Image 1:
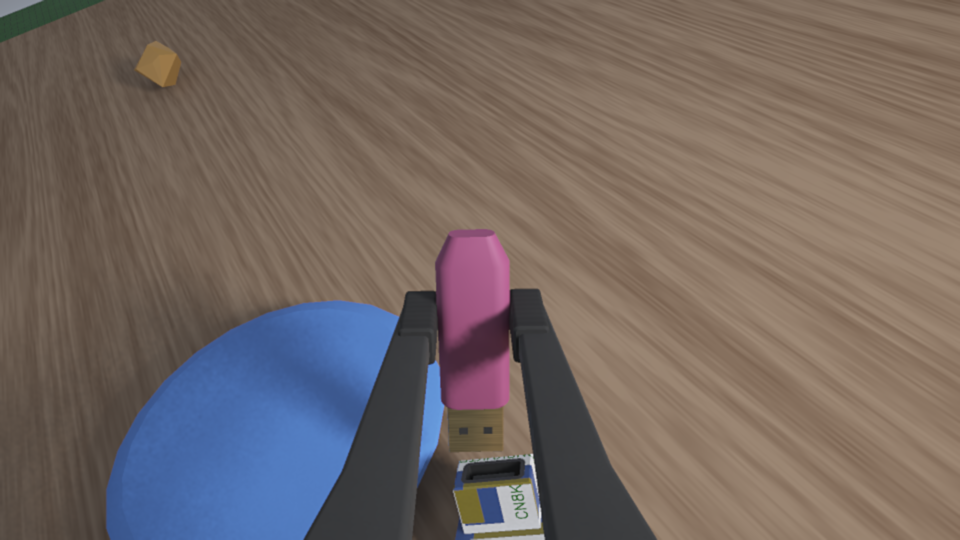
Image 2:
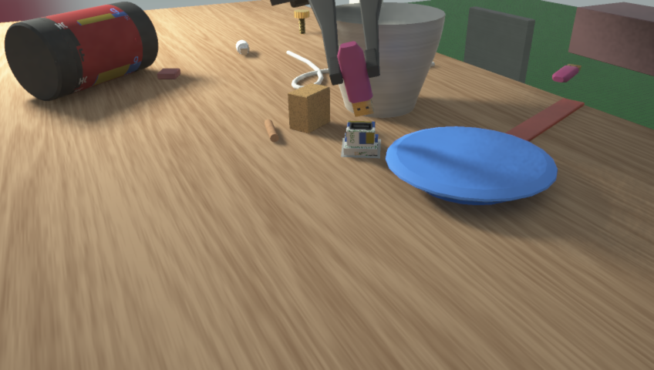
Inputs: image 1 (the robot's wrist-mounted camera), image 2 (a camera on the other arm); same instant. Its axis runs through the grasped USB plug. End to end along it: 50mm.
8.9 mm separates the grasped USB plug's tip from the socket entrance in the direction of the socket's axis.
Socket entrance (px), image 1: (493, 470)
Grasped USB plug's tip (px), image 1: (476, 446)
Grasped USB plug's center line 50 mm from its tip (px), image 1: (471, 235)
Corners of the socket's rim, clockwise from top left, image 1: (468, 465), (520, 461), (519, 475), (465, 480)
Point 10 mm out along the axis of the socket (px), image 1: (484, 435)
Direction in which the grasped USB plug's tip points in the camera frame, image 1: [0.02, 0.93, 0.37]
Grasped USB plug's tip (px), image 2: (364, 113)
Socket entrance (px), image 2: (361, 126)
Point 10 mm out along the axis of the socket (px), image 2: (361, 113)
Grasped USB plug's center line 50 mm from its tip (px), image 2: (348, 45)
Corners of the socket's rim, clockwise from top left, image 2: (351, 123), (371, 123), (370, 129), (350, 128)
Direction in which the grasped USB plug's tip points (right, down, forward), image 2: [0.22, 0.66, 0.72]
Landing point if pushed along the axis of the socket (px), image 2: (364, 123)
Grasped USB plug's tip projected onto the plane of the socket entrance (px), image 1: (483, 477)
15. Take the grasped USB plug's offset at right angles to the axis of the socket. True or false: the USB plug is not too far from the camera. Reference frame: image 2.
False
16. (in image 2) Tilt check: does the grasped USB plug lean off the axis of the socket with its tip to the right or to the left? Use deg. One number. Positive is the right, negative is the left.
10
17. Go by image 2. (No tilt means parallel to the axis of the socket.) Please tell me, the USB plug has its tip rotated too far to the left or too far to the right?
Too far to the right.
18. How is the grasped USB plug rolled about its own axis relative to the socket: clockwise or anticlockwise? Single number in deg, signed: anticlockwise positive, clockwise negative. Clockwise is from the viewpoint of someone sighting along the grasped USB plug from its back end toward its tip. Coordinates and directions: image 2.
7
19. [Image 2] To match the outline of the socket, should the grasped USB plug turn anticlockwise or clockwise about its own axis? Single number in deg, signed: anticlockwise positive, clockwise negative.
-7
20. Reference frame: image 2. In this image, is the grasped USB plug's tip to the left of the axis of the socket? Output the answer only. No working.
No
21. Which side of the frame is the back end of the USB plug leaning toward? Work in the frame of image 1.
Right
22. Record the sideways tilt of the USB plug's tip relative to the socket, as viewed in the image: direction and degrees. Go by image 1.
Left, 10°
